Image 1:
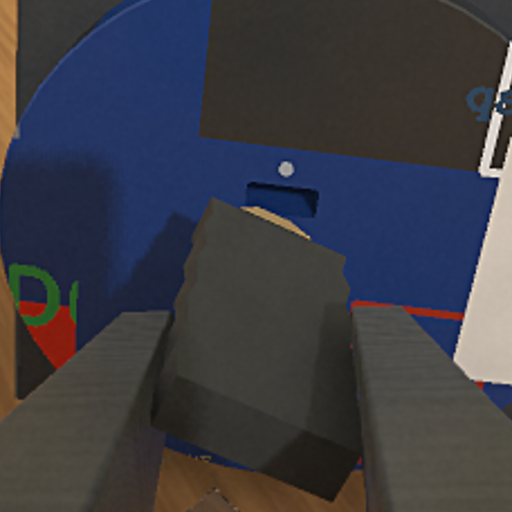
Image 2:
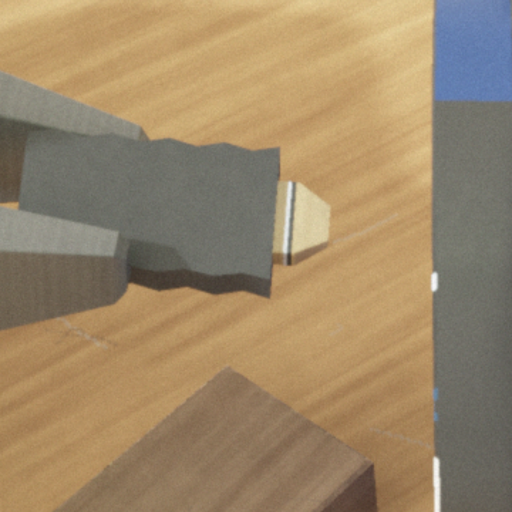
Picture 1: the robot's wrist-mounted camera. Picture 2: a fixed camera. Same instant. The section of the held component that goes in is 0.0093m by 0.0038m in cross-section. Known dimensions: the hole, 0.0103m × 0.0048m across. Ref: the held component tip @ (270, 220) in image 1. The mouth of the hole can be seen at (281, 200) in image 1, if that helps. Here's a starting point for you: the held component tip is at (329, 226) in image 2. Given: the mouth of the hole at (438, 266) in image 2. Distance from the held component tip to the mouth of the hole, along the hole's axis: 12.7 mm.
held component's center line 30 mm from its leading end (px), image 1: (259, 396)
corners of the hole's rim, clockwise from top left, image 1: (247, 181), (319, 190), (315, 219), (243, 210)
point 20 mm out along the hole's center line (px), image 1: (278, 296)
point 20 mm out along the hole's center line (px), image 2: (268, 267)
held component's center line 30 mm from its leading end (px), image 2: (64, 206)
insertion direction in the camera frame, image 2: [1.00, -0.01, 0.08]
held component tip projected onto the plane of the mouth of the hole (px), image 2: (438, 226)
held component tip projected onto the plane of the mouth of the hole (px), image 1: (273, 167)

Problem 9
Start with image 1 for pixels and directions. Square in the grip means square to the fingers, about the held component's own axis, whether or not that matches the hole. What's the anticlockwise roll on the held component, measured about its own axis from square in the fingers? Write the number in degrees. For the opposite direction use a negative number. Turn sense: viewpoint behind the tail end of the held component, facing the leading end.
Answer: -28

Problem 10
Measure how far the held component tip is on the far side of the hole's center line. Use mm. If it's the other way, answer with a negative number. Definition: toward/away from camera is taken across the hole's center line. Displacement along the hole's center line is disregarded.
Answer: -5

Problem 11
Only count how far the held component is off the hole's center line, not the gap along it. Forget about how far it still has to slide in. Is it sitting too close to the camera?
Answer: Yes

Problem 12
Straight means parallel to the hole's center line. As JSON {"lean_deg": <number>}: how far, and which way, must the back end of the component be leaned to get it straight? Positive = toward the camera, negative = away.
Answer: {"lean_deg": -6}

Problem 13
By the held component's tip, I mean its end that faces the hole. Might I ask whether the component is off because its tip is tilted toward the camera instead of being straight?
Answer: No

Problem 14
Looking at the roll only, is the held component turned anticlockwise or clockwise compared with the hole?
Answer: clockwise

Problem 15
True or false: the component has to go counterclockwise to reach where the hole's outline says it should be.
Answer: True.
